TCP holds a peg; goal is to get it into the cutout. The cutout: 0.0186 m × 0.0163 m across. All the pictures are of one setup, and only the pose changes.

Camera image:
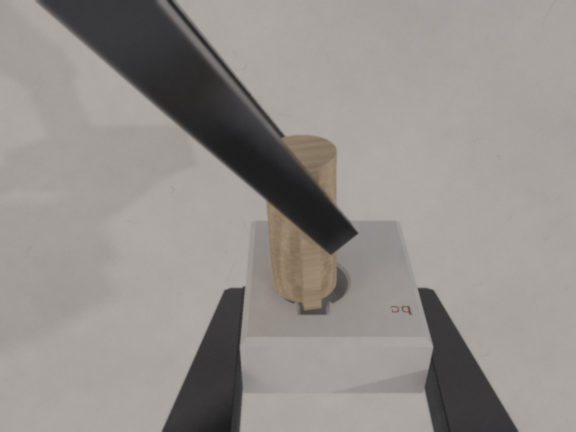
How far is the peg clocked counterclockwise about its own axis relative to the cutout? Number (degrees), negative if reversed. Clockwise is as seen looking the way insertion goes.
9.4
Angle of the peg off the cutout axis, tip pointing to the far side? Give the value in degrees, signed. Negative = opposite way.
-1.3
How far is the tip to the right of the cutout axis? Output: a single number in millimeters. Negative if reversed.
-2
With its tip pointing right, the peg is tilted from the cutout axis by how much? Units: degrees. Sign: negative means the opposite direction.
2.7
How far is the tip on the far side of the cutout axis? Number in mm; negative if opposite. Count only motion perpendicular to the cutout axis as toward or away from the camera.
-1
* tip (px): (304, 280)
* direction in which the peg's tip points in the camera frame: [0.05, 0.83, 0.56]

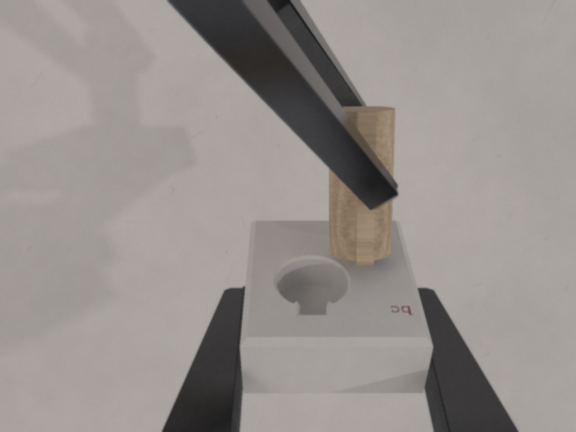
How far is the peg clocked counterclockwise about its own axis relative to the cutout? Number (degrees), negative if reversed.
0.0
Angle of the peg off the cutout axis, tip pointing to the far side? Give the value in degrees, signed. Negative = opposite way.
-19.9
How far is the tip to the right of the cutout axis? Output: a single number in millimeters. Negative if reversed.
10
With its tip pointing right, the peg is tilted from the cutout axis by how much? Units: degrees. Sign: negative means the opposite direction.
3.2
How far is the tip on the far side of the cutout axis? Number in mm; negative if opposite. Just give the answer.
8
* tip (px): (359, 250)
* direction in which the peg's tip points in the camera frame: [0.02, 0.96, 0.26]
